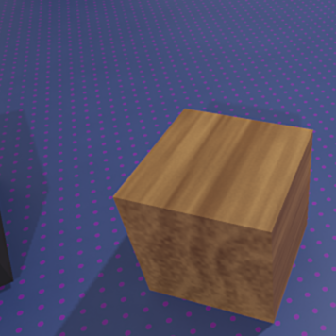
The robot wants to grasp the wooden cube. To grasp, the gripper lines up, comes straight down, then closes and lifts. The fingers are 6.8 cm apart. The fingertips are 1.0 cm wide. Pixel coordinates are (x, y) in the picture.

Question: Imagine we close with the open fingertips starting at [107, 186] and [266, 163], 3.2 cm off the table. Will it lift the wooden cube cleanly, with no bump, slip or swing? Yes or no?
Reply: No
